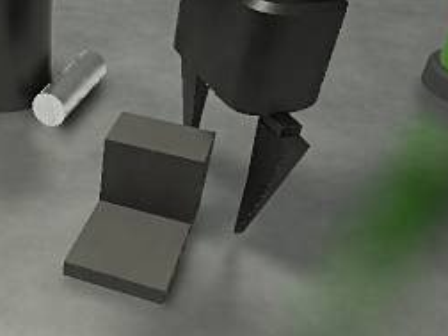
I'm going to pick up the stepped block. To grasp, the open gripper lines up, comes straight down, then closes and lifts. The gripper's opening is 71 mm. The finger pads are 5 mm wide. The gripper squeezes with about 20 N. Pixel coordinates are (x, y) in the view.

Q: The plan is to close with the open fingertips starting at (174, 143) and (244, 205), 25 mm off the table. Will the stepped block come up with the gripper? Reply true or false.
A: false
